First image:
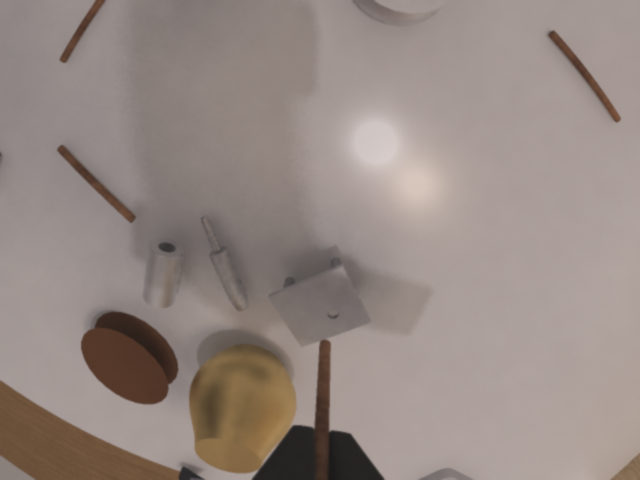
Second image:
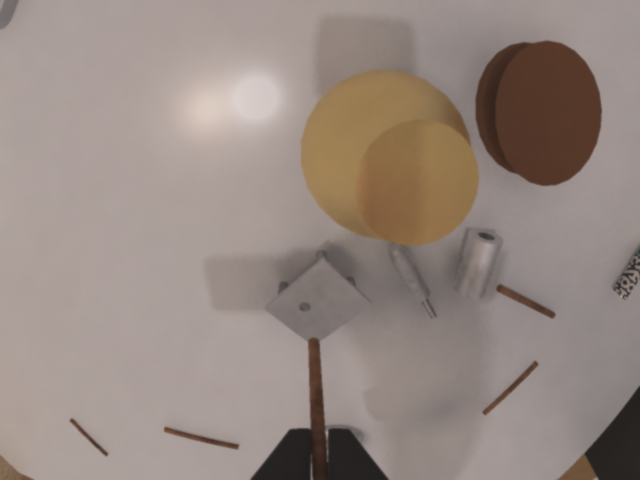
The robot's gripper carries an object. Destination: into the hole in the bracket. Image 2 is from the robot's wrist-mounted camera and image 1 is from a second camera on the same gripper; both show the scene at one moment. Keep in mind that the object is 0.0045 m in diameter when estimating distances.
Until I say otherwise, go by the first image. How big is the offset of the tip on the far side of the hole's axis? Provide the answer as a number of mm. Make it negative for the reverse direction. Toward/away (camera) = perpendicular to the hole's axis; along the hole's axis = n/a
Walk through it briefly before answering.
The first image: tip at (325, 343), hole at (333, 314)
The second image: tip at (313, 341), hole at (304, 307)
Let g be the gap along the axis, d the offset away from the first image's camera, and s the offset to the right in the first image
s ≈ -3.1 mm
In the first image it looks 11.6 mm out along the axis: 0.58 g + 0.82 d + 0.01 s = 11.6
In the second image it looks 13.6 mm out along the axis: 0.61 g - 0.76 d + 0.24 s = 13.6
Solving: g = 21.9 mm, d = -1.3 mm
So: -1.3
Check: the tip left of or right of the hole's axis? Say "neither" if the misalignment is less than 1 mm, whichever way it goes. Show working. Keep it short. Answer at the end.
Tip at (325, 343), hole at (333, 314)
Gap along the axis ≈ 22.0 mm
Pushed straight in, it lands at (326, 312)
Its miss has a component of 6.9 px left
Scale that way ≈ 2.23 px/mm
Offset = 6.9 / 2.23 = 3.1 mm
So: left
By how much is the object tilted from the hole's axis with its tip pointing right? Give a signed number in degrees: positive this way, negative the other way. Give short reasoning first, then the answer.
Tip at (325, 343)
50 mm back along its center line: (320, 452)
If it were straight, that would be at (320, 452)
The difference has a component of 0.1 px left
At about 3.55 px/mm, that's 0.1 / 3.55 = 0.0 mm
Its back end leans asin(0.0 / 50) = 0° that way
So: 0
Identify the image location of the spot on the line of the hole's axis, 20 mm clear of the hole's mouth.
(332, 342)
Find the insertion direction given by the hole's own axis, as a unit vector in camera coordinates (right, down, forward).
[0.04, -0.38, 0.92]
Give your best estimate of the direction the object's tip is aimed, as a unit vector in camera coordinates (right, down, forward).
[0.04, -0.38, 0.92]
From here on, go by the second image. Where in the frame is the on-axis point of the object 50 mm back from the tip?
(319, 455)
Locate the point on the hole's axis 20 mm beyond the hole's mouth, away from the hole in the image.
(305, 337)
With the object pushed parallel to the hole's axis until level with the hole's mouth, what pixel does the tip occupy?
(312, 307)
